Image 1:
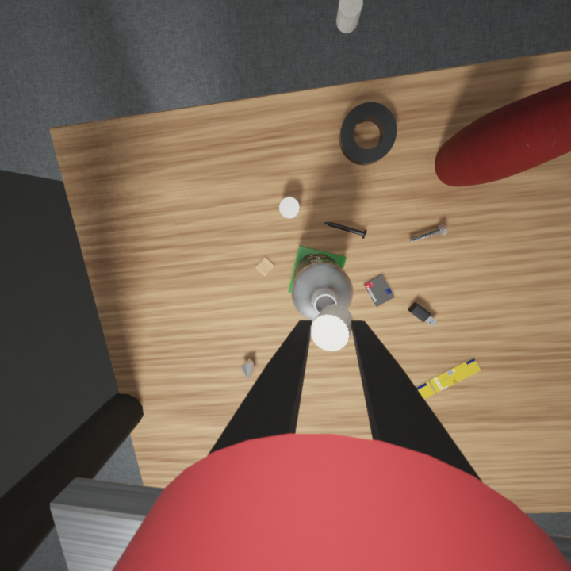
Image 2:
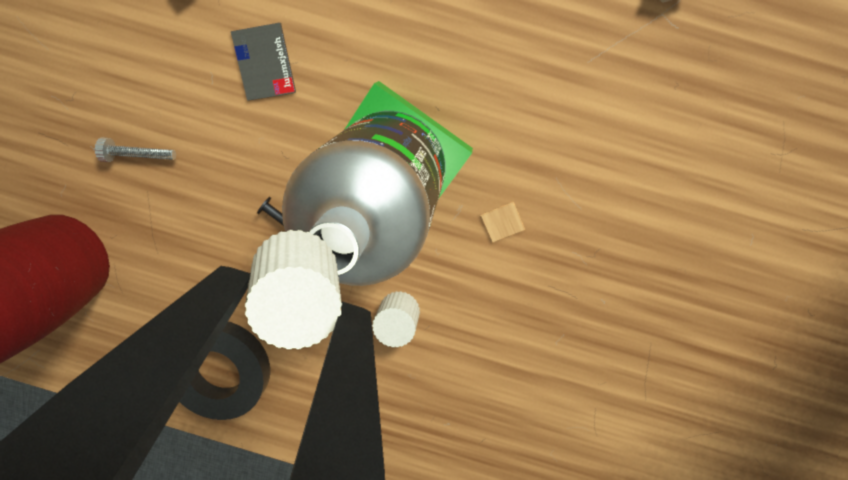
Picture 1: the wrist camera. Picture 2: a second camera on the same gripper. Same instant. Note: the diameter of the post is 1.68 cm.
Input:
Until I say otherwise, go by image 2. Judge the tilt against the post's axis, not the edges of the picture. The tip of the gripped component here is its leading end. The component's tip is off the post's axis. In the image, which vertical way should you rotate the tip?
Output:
Down

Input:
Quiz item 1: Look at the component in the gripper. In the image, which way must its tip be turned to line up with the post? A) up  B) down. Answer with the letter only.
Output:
B

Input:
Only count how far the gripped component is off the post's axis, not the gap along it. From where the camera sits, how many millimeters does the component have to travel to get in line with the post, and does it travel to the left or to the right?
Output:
3.1 mm, to the right

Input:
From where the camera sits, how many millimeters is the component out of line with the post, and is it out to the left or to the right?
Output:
3.1 mm, to the left

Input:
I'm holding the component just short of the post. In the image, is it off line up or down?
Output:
up

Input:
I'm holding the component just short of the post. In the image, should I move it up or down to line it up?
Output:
down

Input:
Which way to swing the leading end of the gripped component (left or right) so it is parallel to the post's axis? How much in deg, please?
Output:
16° right

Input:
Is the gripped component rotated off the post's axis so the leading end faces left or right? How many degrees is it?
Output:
16° left
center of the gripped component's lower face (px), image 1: (335, 320)
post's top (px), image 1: (325, 305)
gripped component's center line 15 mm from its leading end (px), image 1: (331, 329)
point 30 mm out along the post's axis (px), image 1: (329, 319)
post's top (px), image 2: (331, 249)
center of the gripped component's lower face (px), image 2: (294, 268)
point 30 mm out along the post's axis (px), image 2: (302, 289)
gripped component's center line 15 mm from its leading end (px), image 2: (294, 296)
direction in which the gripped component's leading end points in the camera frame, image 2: [-0.17, -0.40, 0.90]
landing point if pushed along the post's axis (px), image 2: (319, 237)
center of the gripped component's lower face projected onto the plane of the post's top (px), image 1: (331, 308)
